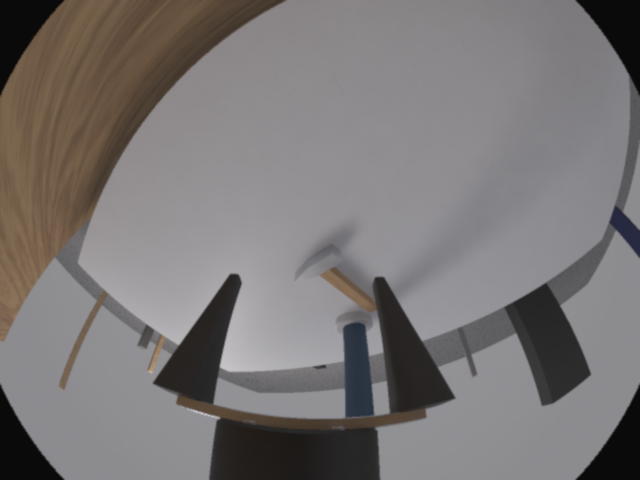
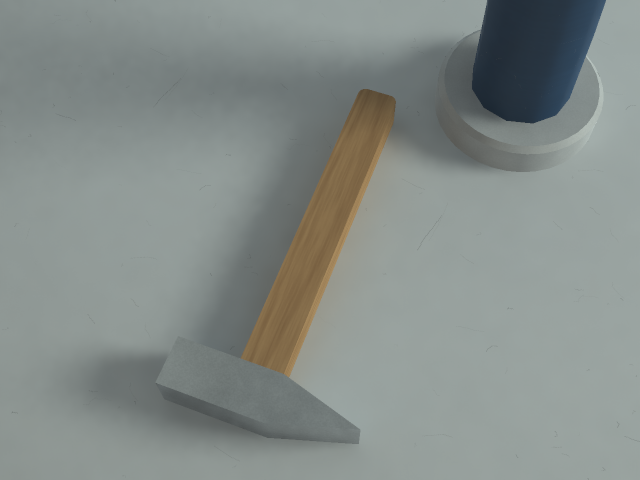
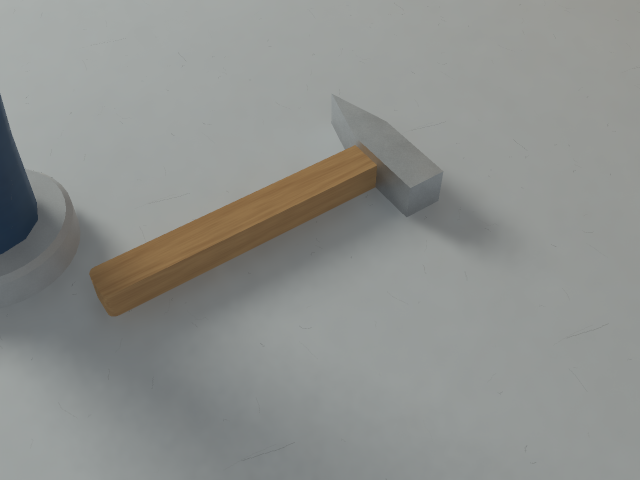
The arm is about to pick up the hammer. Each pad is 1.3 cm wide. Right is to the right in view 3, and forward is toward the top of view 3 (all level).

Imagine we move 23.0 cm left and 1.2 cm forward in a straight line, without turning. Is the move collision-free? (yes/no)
yes
